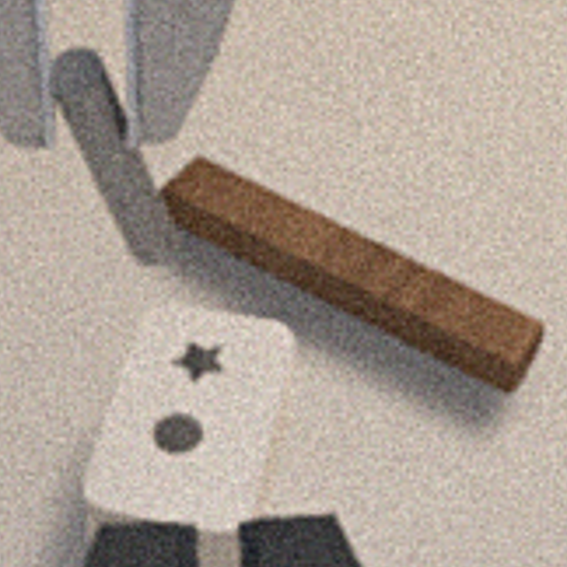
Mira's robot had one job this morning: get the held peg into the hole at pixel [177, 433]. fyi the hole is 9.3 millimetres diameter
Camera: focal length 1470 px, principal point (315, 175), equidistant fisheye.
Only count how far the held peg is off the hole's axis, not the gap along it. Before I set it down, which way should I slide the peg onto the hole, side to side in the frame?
Right
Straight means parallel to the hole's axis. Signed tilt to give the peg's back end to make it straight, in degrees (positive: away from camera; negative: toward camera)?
+14°
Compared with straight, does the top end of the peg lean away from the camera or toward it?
toward
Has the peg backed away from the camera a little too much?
Yes
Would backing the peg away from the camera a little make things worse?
Yes
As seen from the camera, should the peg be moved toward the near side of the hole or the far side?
near
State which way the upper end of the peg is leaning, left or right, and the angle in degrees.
Left, 13 degrees
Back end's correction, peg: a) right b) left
a
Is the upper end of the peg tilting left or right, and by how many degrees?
Left, 13 degrees
